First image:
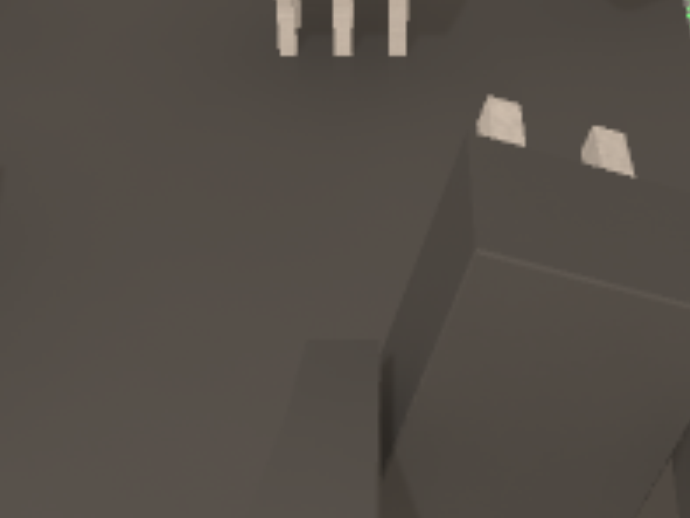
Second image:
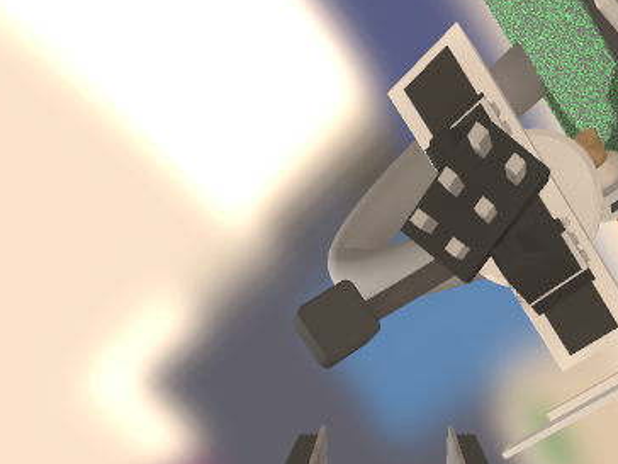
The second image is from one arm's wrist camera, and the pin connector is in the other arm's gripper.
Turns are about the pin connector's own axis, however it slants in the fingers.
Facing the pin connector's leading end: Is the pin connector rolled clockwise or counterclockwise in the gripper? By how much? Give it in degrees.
17° counterclockwise
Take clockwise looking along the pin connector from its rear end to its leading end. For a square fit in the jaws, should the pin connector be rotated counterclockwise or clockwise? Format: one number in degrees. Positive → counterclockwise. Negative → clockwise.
+17
